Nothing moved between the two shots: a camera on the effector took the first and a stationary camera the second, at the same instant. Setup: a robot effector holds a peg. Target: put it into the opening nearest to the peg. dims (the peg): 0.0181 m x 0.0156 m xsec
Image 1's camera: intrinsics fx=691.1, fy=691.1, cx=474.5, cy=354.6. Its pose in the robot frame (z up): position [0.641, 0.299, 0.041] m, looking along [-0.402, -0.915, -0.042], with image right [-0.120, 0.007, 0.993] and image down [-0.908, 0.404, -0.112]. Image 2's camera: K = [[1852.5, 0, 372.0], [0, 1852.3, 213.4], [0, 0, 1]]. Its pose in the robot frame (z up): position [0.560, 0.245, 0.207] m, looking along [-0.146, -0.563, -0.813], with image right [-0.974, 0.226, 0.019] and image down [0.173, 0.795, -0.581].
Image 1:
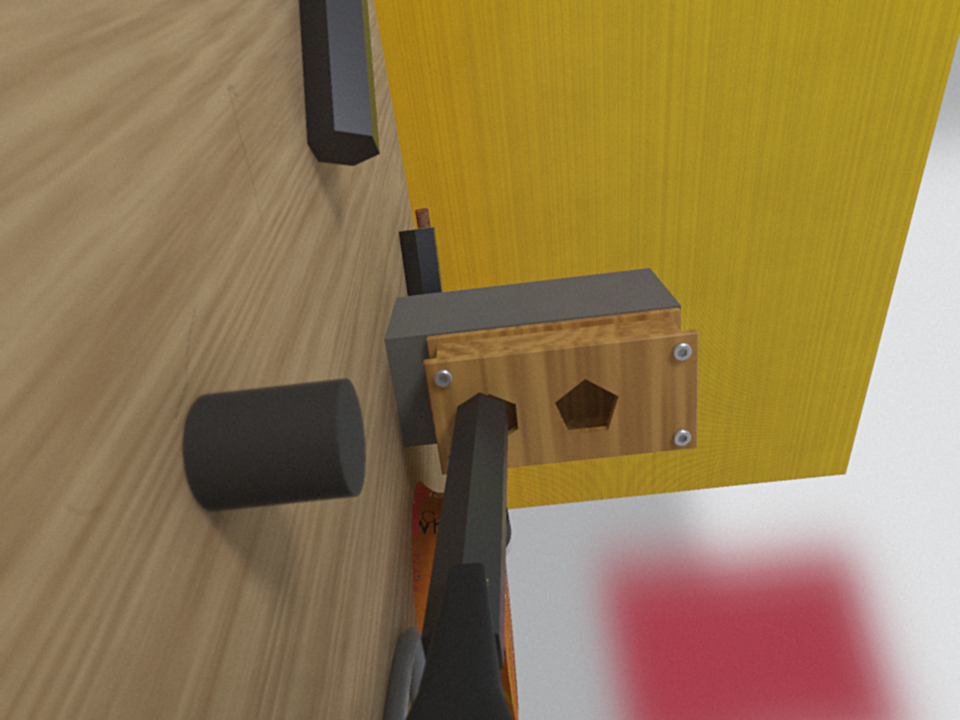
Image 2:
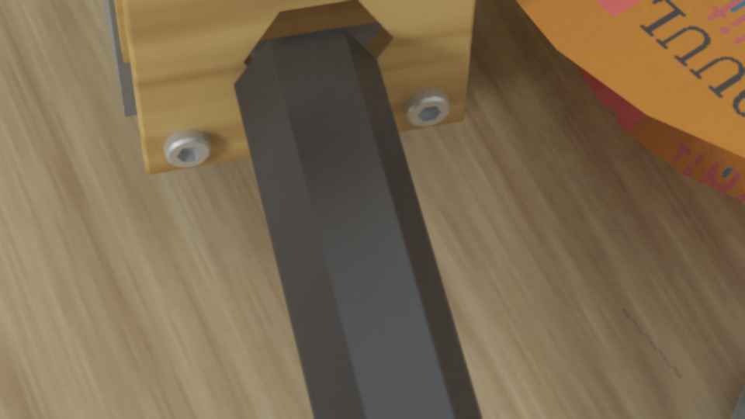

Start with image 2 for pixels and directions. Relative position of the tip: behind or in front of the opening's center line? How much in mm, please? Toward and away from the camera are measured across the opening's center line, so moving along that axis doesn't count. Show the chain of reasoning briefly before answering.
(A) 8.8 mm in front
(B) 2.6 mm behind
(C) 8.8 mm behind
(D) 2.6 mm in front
Image 2: tip at (305, 72), opening at (318, 50)
Image 1: tip at (482, 416), opening at (492, 419)
Let g be the gap along the axis, d the offset away from image 2's camera, and s the offset to the right in image 2
s ≈ -2.3 mm
In image 2 it looks 2.2 mm out along the axis: 0.77 g + 0.64 d = 2.2
In image 1 it looks -3.1 mm across the axis (right is positive): -0.98 d + 0.22 s = -3.1
Solving: g = 0.7 mm, d = 2.6 mm
Answer: B

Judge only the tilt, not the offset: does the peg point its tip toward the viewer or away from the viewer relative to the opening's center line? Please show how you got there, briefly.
If it were straight, the peg would be seen about 51° from end-on
It's seen about 54° from end-on
Its rear end leans 54 - 51 = 3° away from the viewer, so its tip points toward the viewer
Answer: toward

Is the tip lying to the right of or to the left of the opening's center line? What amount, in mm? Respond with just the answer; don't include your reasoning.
2.3 mm left
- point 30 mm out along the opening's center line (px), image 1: (495, 470)
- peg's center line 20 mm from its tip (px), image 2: (341, 206)
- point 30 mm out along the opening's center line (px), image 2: (374, 248)
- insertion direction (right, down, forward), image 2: [-0.23, -0.80, 0.56]
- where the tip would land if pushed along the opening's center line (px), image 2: (304, 68)
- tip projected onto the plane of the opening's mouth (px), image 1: (482, 415)

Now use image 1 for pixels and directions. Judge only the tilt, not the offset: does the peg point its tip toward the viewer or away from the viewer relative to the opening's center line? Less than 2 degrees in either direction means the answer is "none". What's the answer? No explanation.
none
